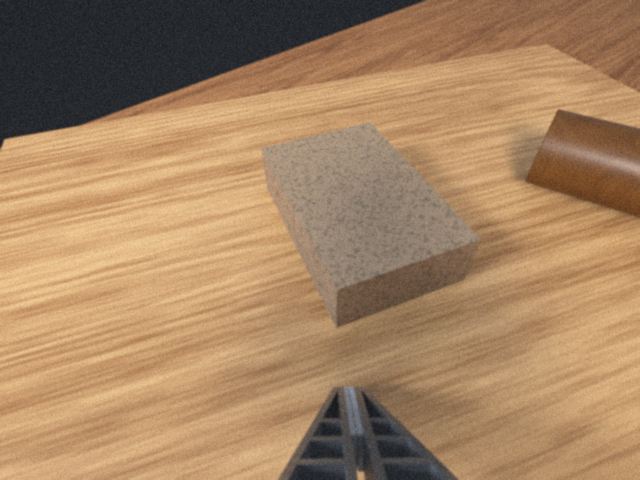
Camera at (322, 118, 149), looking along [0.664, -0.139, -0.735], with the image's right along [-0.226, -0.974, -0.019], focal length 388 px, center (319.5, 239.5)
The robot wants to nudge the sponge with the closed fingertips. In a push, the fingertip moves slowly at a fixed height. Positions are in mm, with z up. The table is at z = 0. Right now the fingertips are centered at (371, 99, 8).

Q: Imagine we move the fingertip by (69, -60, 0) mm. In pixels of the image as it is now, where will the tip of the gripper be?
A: (426, 234)

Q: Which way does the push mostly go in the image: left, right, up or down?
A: up

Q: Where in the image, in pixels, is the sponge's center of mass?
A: (355, 209)

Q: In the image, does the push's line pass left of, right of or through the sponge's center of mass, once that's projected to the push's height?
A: Right of it

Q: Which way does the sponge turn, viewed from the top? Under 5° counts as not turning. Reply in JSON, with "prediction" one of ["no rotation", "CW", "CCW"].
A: {"prediction": "CCW"}

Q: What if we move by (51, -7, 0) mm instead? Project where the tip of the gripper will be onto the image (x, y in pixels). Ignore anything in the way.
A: (331, 284)

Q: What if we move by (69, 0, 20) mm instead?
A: (307, 227)
